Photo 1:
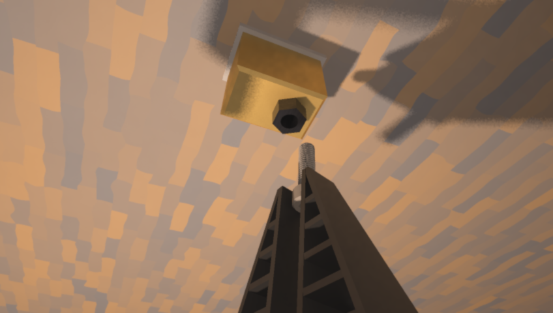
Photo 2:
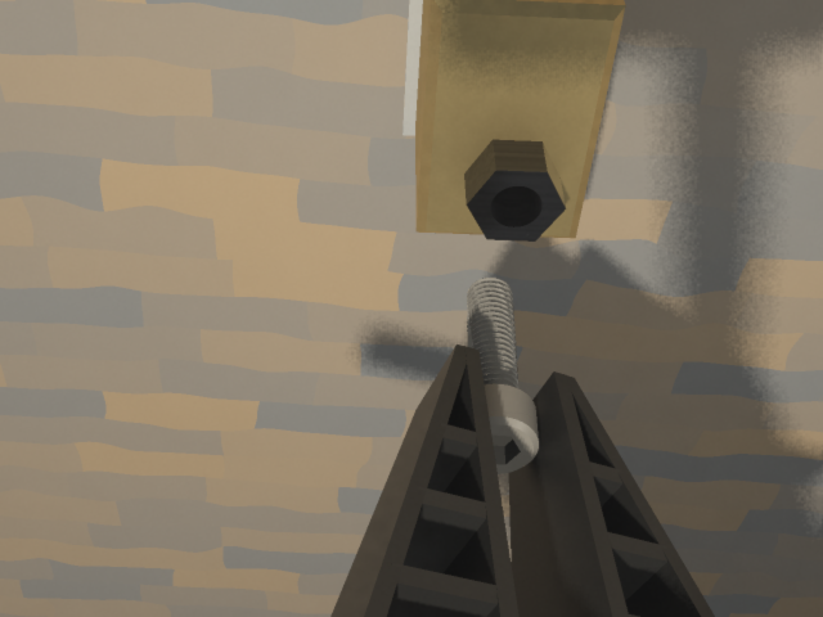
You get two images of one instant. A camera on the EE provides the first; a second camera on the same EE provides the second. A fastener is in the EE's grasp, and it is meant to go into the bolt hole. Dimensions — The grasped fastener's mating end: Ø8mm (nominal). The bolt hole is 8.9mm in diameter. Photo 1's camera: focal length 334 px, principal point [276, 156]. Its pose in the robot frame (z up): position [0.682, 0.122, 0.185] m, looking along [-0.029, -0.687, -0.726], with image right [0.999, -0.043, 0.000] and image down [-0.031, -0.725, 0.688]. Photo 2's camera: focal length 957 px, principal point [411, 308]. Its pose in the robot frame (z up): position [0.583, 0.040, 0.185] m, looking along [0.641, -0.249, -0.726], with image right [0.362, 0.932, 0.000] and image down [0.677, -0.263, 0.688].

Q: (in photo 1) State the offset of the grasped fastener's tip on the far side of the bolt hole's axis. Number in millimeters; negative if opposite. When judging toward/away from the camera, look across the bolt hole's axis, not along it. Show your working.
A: Photo 1: leading end at [306, 148], bolt hole at [289, 121]
Photo 2: leading end at [489, 294], bolt hole at [516, 207]
Let g be the gap along the axis, d the offset away from photo 1's camera, and s the offset to the right in photo 1
s ≈ 7.5 mm
In photo 1 it looks 13.3 mm out along the axis: 0.61 g + 0.79 d - 0.03 s = 13.3
In photo 2 it looks -6.5 mm across the axis (right is positive): -0.97 d + 0.25 s = -6.5
Solving: g = 11.0 mm, d = 8.6 mm
Answer: 8.6
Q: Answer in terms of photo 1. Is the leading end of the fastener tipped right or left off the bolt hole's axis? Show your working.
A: Leading end at [306, 148]
10 mm back along its center line: [306, 162]
If it were straight, that would be at [308, 162]
The difference has a component of 1.3 px left
At about 2.14 px/mm, that's 1.3 / 2.14 = 0.6 mm
Its tail end leans asin(0.6 / 10) = 3° that way, so its leading end points right
Answer: Right
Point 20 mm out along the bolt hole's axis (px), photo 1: [290, 148]
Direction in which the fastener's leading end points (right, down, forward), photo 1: [0.06, -0.70, 0.71]
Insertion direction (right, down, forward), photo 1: [0.00, -0.69, 0.73]
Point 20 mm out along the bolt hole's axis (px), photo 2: [526, 284]
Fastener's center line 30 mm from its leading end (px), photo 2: [494, 422]
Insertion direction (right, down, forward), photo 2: [0.00, -0.69, 0.73]
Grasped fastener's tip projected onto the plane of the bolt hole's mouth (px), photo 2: [486, 252]
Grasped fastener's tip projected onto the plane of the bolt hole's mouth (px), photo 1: [305, 133]
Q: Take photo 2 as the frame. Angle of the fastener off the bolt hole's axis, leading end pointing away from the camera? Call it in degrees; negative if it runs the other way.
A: 3
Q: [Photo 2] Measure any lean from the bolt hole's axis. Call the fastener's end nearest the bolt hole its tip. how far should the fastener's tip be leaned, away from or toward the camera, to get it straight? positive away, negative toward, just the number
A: -3°
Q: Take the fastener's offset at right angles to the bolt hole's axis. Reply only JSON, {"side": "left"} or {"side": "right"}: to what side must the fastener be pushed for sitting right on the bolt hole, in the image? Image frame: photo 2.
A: {"side": "right"}
